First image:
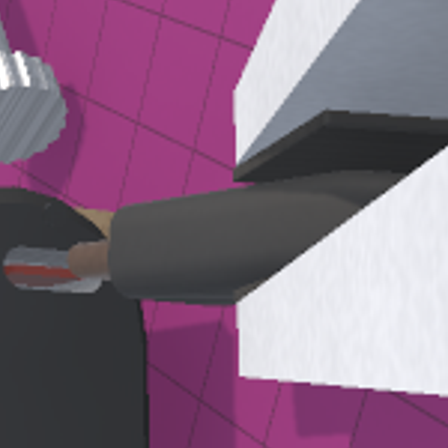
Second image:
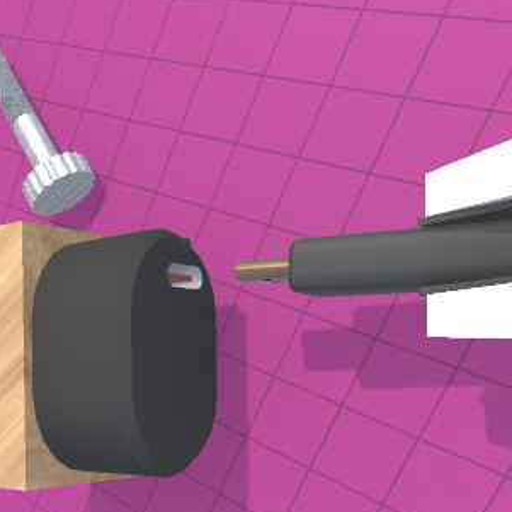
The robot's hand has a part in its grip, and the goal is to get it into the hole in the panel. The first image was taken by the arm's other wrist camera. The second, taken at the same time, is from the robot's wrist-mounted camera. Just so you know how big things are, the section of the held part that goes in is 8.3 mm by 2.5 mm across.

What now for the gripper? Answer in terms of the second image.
Tilt the part's back end 3° up in the image and 6° toward the camera, pivoting on its tip. Shift the part 1 mm up in the image. Then push it straight in.
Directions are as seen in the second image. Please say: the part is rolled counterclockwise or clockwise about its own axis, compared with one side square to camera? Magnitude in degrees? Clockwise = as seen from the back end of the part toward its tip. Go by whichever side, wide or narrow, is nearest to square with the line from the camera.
Clockwise, 6°
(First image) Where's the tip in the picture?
(109, 264)
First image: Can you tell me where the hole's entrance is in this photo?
(54, 270)
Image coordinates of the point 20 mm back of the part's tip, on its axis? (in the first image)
(299, 243)
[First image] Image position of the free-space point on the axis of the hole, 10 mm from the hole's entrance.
(121, 253)
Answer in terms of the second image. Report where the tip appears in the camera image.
(245, 273)
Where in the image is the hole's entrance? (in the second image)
(185, 276)
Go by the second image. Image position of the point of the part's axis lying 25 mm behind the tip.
(482, 257)
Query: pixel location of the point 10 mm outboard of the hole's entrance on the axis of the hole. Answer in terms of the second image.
(257, 267)
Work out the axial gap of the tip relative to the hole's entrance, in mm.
9 mm
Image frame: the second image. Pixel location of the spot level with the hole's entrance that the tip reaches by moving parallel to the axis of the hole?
(184, 280)
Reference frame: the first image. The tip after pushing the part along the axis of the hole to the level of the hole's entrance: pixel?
(52, 277)
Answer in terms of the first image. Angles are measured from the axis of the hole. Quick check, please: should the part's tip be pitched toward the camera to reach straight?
No
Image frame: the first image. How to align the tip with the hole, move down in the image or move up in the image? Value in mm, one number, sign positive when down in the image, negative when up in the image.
-1
